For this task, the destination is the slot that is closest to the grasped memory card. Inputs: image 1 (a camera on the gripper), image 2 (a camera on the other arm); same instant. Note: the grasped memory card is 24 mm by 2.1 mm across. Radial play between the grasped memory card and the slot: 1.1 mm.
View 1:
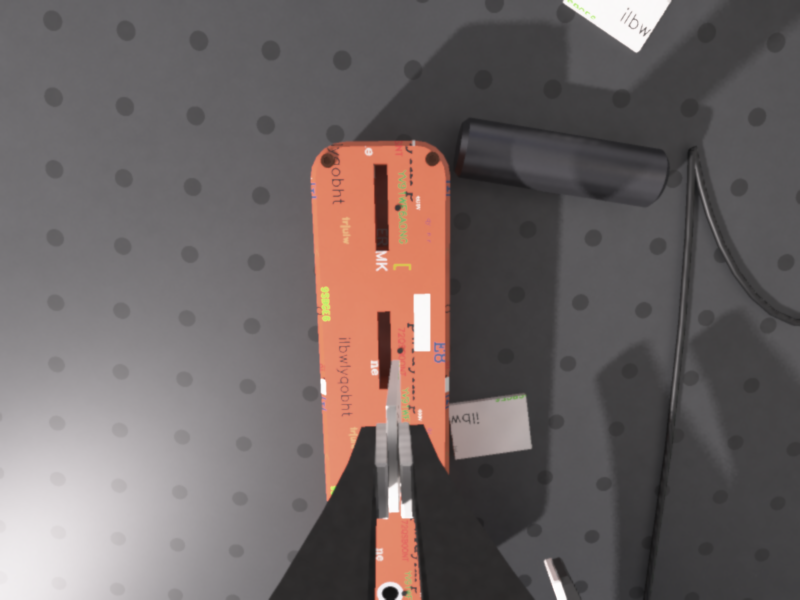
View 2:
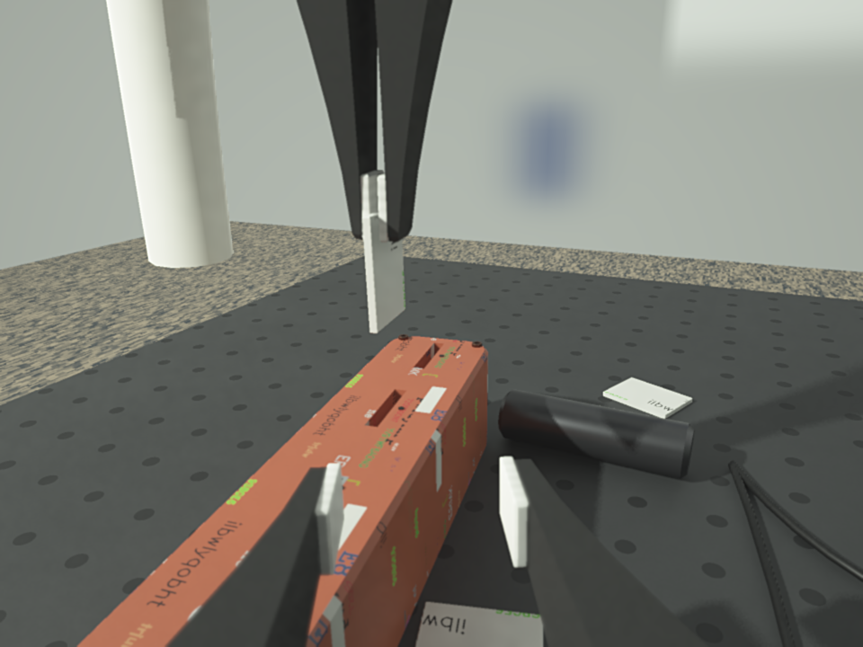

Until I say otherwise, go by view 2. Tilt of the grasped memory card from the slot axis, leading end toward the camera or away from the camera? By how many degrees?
Toward, 2°
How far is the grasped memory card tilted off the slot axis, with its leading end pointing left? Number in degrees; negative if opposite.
-1
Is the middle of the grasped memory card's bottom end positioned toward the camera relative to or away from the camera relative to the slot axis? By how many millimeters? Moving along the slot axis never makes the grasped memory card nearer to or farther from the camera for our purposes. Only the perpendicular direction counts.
Toward, 6.0 mm
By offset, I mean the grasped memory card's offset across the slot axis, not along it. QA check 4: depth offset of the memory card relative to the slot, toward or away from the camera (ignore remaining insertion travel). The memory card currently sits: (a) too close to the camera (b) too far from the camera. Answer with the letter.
a
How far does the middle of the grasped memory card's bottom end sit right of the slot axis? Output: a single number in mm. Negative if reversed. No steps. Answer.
1.8
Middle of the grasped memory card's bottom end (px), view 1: (397, 403)
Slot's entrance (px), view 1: (384, 350)
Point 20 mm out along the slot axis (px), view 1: (383, 371)
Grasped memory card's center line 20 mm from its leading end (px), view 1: (394, 435)
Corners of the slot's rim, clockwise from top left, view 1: (377, 311), (390, 311), (392, 389), (379, 389)
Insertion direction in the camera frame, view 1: [-0.01, -0.21, 0.98]
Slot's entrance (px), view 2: (386, 406)
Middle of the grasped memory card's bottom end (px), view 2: (388, 320)
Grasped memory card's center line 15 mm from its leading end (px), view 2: (385, 270)
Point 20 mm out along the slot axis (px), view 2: (384, 348)
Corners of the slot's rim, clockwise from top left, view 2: (394, 389), (406, 390), (377, 427), (364, 425)
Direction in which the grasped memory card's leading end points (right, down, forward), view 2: [0.04, 0.95, 0.30]
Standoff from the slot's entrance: 31.2 mm
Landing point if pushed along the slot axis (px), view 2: (392, 415)
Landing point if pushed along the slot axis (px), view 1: (397, 365)
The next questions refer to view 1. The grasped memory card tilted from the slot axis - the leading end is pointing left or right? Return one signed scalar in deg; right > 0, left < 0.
2
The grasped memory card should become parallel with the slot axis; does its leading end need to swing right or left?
Left
